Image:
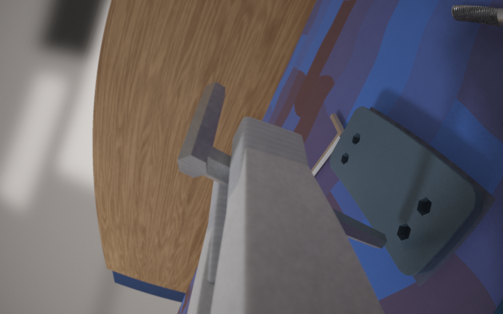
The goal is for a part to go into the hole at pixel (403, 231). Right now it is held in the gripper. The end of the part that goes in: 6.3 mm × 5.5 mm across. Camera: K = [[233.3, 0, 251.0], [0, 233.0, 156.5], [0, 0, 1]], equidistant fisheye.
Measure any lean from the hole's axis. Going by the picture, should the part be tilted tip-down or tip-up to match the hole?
tip-up
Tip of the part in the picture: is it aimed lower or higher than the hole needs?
lower
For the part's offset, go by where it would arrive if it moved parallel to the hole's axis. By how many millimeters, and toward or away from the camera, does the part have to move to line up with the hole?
4.1 mm toward the camera.
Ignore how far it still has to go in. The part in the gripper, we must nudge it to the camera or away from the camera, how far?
To the camera, 4.1 mm.
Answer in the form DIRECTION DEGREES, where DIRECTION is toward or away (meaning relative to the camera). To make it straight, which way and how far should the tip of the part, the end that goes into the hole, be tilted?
toward 11
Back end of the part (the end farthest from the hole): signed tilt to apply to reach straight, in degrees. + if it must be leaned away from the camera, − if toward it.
11°
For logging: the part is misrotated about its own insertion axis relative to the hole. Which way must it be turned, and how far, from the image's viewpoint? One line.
counterclockwise 18 degrees
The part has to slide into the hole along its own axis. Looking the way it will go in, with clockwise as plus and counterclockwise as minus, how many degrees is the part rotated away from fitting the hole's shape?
+18°
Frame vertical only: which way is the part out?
Toward the bottom
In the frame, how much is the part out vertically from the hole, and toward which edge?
4.5 mm, toward the bottom edge
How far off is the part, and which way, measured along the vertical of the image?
4.5 mm toward the bottom
